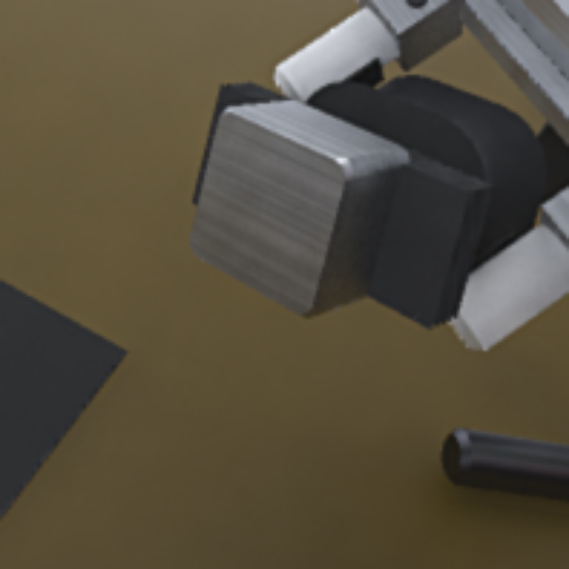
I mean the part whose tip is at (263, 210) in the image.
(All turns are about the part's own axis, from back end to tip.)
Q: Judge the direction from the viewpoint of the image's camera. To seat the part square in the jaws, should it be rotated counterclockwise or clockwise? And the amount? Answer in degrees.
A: 29 deg clockwise

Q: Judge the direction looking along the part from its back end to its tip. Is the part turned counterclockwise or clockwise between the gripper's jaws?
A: clockwise
